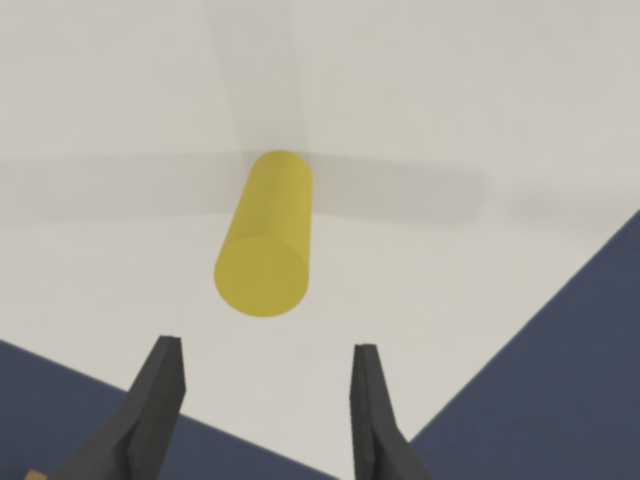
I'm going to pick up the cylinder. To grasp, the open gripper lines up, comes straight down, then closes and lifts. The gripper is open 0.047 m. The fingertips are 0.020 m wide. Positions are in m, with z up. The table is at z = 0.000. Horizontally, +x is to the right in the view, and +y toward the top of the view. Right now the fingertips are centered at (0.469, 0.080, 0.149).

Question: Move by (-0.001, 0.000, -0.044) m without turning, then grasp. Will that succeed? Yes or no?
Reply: No
